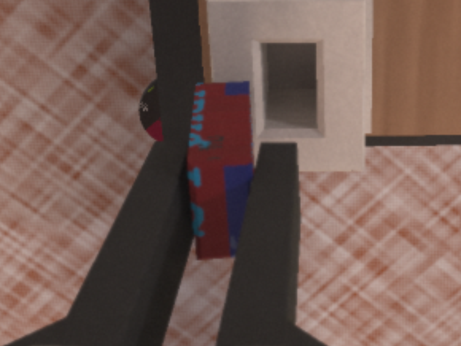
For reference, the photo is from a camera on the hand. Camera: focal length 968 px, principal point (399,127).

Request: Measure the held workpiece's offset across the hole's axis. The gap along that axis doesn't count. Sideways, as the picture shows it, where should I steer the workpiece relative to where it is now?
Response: Further right

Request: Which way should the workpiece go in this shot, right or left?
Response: It should go right.

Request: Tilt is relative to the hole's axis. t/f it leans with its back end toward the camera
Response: true

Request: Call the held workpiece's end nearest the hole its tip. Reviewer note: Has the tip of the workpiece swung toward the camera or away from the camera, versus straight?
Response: The tip has swung 5.3° away from the camera.

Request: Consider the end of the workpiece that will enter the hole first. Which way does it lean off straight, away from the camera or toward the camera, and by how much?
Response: Away from the camera, 5.3°

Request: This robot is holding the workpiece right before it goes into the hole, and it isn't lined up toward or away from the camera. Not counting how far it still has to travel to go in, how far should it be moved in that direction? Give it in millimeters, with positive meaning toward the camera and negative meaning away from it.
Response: +6.6 mm

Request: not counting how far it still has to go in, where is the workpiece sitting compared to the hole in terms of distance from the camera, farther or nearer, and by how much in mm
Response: farther, 6.6 mm

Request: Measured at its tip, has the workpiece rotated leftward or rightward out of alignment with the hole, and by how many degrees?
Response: Leftward, 3.9°

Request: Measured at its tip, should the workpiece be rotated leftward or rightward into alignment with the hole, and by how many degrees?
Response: Rightward, 3.9°

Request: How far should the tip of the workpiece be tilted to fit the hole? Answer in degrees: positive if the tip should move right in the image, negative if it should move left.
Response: +3.9°
